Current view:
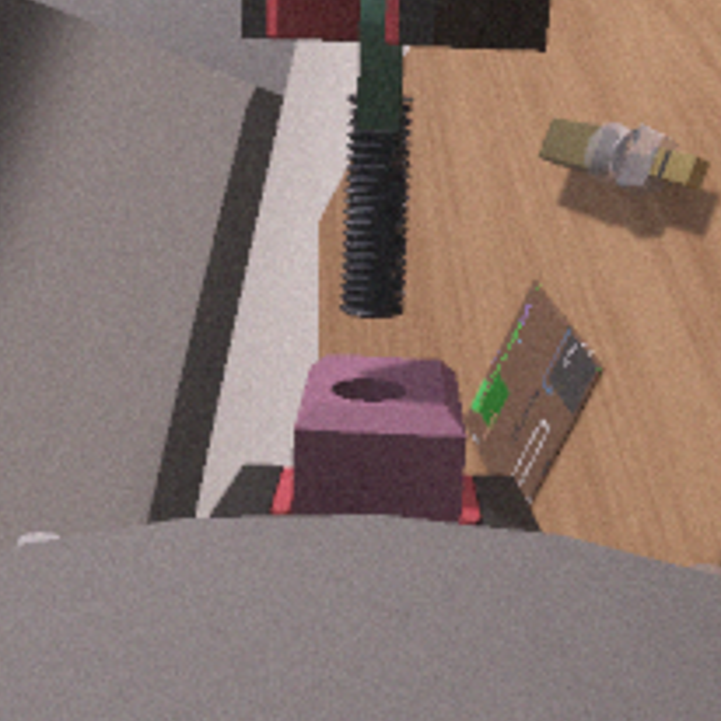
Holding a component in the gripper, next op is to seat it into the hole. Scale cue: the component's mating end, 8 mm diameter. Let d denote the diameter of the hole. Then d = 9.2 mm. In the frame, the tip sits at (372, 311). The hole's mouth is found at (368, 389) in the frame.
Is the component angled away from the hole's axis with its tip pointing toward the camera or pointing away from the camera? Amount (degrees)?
0 degrees
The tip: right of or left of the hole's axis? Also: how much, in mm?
0.0 mm
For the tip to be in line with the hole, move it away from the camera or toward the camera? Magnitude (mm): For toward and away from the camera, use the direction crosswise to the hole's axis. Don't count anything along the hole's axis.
0.0 mm
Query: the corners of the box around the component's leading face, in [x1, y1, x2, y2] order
[339, 303, 404, 319]
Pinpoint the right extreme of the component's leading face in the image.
(404, 312)
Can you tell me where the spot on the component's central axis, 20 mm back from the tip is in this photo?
(379, 143)
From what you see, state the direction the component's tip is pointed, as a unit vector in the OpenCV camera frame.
[-0.04, 0.99, 0.14]
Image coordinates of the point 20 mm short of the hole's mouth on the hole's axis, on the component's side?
(375, 226)
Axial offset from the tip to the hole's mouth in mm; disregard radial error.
9.8 mm
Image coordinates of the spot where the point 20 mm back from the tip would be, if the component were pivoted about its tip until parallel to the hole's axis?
(379, 143)
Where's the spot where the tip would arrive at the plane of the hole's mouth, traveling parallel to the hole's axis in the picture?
(368, 389)
